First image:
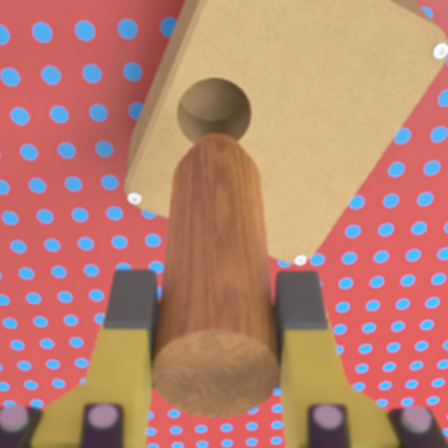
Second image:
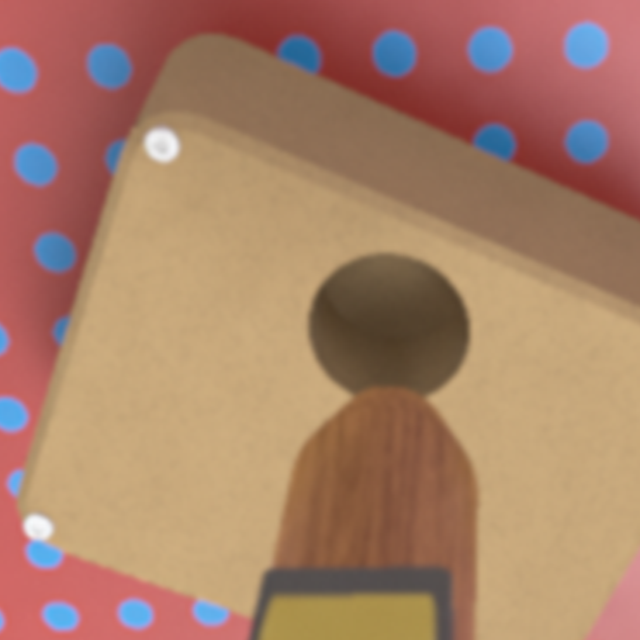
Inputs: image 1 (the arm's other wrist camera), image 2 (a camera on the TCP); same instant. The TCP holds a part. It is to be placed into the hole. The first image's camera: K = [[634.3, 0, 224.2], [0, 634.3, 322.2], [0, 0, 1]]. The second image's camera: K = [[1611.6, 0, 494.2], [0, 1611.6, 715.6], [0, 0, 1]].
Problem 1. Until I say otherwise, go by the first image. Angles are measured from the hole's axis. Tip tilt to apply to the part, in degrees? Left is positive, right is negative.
+2°
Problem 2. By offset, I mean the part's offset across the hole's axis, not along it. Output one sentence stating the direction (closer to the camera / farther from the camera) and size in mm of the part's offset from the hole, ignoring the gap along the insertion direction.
The part is 2.1 mm closer to the camera.
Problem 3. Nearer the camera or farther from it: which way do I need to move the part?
Farther from it.
